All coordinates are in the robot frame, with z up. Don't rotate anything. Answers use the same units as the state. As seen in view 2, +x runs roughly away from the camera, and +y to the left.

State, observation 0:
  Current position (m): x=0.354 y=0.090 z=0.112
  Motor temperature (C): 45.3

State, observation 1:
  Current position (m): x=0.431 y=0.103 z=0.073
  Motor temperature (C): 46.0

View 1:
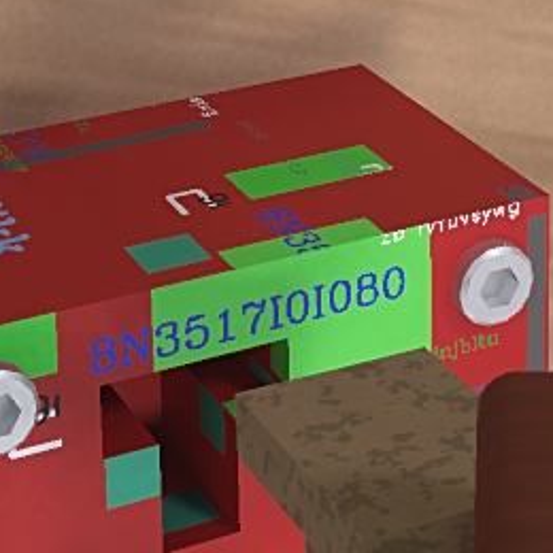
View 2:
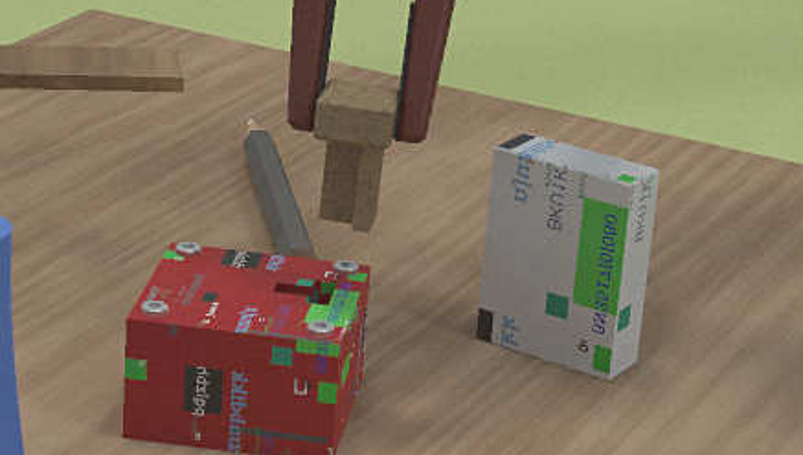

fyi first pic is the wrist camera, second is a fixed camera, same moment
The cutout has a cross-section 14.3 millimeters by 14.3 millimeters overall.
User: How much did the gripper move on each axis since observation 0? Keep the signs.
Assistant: x=0.077 y=0.013 z=-0.039
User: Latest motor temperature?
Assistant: 46.0 C
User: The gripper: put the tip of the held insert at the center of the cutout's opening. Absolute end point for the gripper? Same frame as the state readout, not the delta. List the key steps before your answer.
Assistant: Now at x=0.431 y=0.103 z=0.073
Move by x=0.001 y=0.009 z=-0.020
x: 0.431 + 0.001 = 0.432
y: 0.103 + 0.009 = 0.112
z: 0.073 - 0.020 = 0.053
Answer: x=0.432 y=0.112 z=0.053
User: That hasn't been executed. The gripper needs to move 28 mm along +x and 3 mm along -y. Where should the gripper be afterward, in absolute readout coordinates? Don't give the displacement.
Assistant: x=0.459 y=0.100 z=0.073
